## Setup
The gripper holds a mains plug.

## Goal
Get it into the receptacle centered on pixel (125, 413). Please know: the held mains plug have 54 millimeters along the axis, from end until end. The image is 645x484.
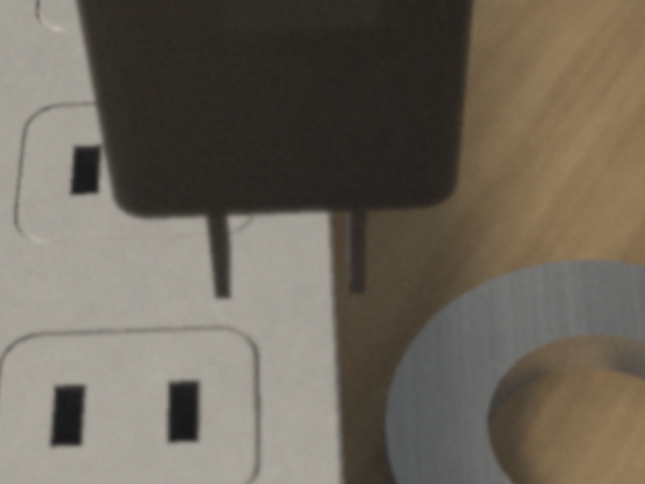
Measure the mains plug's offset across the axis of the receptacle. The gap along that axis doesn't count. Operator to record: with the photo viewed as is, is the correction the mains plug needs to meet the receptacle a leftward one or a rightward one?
Leftward
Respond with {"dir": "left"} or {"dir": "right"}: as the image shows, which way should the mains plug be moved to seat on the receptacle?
{"dir": "left"}
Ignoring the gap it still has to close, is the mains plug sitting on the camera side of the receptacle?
Yes
